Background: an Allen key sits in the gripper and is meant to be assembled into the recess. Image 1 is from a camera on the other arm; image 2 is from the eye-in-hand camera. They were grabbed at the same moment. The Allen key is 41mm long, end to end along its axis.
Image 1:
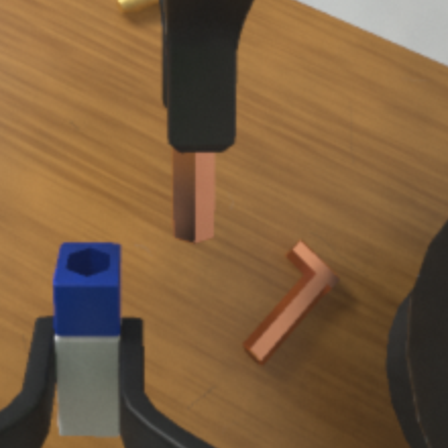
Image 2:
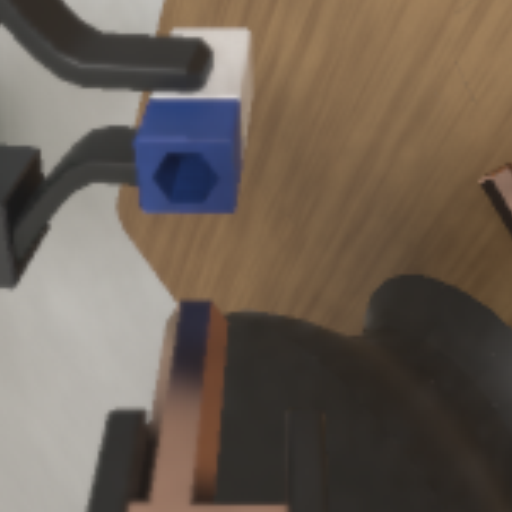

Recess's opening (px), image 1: [88, 261]
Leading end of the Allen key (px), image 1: [192, 233]
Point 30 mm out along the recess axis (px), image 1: [85, 117]
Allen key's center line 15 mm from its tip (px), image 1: [192, 161]
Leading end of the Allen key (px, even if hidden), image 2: [197, 319]
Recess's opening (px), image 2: [185, 178]
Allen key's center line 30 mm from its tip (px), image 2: [175, 497]
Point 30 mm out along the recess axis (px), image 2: [150, 330]
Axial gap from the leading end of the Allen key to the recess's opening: 5 mm
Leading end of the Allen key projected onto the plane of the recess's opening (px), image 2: [201, 293]
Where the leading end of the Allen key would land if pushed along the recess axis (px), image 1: [192, 258]
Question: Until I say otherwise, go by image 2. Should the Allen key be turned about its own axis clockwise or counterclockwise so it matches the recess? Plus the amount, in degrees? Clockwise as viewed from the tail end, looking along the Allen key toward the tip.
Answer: 0°
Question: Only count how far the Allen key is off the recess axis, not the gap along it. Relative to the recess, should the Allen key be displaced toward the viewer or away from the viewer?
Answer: Toward the viewer
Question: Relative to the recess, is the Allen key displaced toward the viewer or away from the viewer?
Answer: Away from the viewer
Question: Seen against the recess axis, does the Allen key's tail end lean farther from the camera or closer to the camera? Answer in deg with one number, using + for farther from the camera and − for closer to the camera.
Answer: -2
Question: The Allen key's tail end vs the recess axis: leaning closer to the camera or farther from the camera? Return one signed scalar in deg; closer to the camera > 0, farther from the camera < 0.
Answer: 2
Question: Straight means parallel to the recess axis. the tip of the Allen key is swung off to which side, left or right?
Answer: left
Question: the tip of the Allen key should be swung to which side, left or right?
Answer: right
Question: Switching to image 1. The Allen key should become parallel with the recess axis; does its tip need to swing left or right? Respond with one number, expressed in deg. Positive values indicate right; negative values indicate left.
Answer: -1
